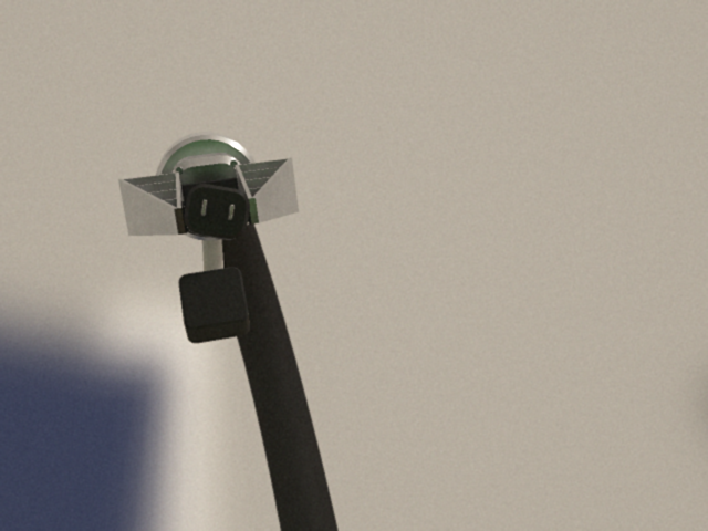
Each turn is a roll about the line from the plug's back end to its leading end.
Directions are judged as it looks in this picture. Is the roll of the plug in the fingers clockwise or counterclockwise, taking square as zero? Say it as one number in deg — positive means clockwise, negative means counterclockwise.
+18
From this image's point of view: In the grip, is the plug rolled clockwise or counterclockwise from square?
clockwise
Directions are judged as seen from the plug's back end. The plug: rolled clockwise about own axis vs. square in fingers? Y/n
no
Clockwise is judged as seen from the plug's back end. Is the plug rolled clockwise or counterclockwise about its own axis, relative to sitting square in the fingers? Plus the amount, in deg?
counterclockwise, 18 deg
